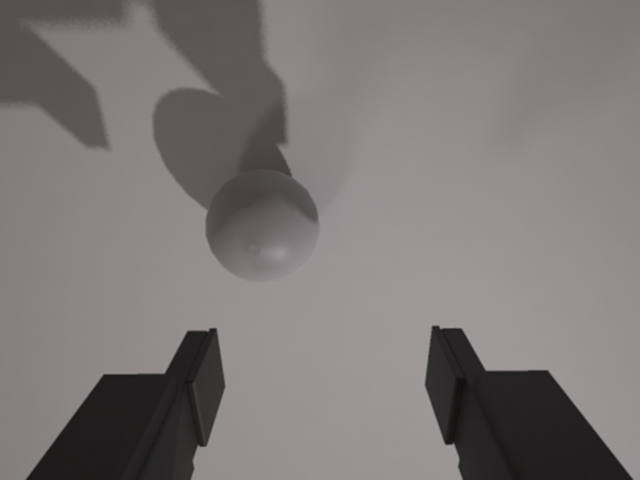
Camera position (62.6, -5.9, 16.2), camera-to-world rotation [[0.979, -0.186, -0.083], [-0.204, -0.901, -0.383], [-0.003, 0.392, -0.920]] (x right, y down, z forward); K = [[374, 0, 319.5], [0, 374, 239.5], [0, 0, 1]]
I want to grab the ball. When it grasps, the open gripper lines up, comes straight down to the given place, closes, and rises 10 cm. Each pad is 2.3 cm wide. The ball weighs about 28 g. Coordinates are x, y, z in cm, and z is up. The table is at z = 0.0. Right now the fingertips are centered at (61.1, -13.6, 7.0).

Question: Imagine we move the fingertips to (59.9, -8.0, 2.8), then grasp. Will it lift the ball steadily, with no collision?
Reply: No.
